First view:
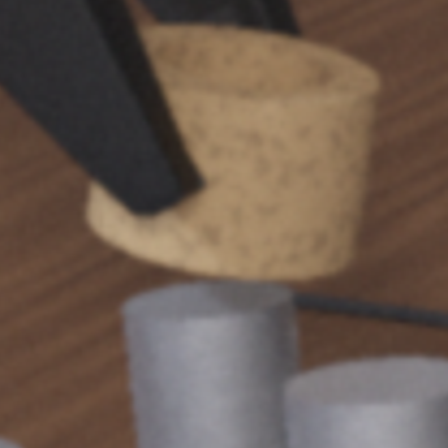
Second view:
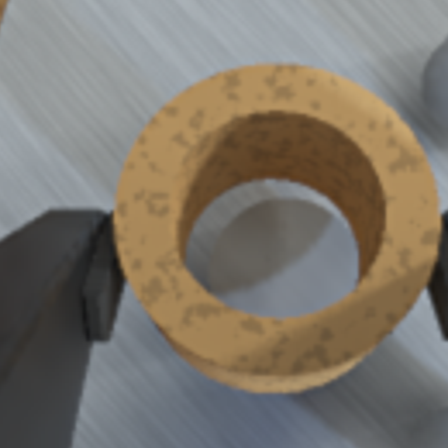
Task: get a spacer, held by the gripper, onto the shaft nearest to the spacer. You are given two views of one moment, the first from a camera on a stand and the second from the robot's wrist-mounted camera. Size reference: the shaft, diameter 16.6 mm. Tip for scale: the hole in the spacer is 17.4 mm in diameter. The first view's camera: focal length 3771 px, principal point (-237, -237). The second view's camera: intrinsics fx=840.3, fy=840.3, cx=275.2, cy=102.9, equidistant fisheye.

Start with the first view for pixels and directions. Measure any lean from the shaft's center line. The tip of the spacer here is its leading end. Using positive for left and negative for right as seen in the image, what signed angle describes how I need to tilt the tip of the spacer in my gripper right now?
-13°
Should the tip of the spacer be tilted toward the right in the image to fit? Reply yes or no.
yes
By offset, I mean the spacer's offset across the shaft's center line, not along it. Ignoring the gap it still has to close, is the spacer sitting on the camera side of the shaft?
No
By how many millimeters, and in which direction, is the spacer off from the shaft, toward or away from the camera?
0.9 mm away from the camera
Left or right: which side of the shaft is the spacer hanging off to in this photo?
right
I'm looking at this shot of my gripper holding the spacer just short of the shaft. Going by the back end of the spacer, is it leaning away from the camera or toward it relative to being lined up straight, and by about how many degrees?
Toward the camera, 6°
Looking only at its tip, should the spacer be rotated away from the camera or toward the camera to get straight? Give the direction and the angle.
Toward the camera, 6°
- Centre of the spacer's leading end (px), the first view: (220, 235)
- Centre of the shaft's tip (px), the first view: (207, 299)
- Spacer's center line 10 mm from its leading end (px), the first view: (234, 138)
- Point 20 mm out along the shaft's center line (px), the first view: (185, 98)
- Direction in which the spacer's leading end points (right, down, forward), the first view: [-0.11, 0.98, 0.19]
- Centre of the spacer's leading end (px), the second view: (272, 261)
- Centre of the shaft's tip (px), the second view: (286, 274)
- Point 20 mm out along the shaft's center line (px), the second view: (293, 283)
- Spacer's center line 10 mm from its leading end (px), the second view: (275, 235)
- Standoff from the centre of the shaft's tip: 6.0 mm
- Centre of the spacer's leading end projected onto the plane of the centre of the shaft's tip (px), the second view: (271, 260)
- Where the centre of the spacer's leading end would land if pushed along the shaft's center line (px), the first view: (227, 296)
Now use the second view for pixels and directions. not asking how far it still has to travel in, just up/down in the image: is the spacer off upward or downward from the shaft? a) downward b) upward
b
